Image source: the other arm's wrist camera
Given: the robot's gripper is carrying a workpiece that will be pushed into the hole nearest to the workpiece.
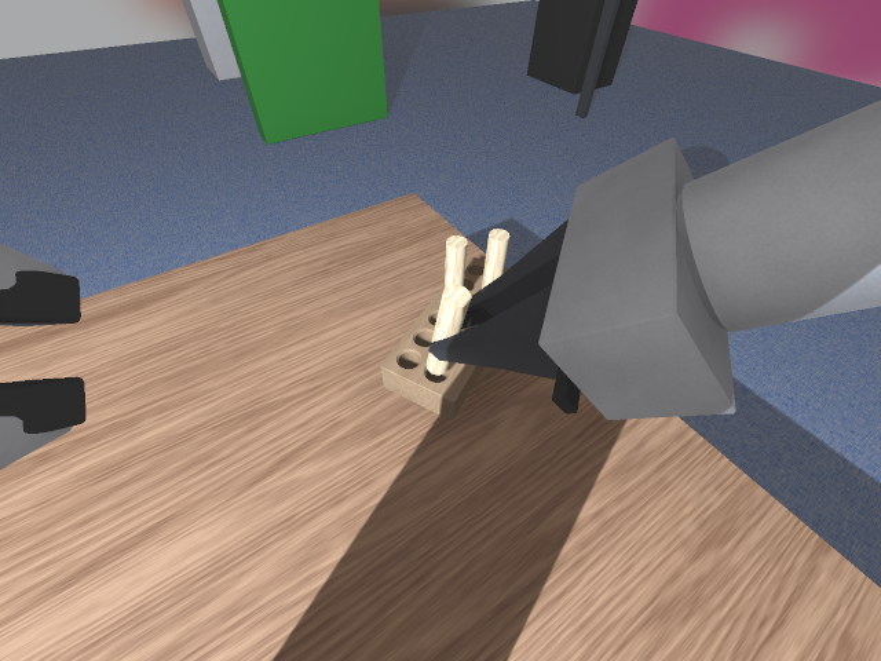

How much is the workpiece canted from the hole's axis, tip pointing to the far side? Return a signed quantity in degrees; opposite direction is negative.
8

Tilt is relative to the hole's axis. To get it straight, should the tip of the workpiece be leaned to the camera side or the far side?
Lean it 8° to the camera side.

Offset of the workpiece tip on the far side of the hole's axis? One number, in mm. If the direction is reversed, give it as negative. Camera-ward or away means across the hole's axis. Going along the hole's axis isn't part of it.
0

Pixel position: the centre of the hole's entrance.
(437, 371)

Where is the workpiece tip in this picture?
(437, 365)

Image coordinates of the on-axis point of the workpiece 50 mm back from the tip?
(447, 329)

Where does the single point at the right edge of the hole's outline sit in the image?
(448, 371)

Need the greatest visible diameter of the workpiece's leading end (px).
22 px

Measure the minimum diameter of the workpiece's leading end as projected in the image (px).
19 px

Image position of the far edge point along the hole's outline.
(437, 362)

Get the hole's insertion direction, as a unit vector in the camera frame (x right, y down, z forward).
[-0.02, 0.66, 0.75]

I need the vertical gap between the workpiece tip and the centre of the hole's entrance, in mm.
8 mm

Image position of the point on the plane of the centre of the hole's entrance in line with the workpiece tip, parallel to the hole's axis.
(437, 371)

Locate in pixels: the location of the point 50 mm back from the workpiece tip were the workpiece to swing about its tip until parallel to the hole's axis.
(438, 320)
